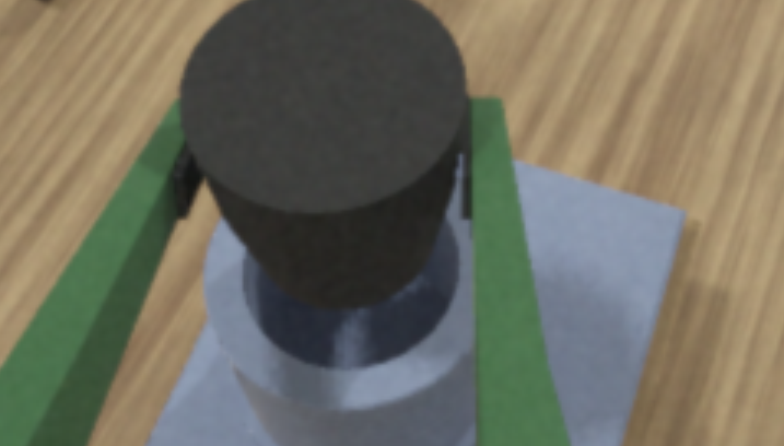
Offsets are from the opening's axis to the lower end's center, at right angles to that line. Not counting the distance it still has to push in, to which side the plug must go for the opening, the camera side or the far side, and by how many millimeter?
To the camera side, 1 mm.

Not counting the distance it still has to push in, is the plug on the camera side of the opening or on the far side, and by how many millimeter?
On the far side, 1 mm.
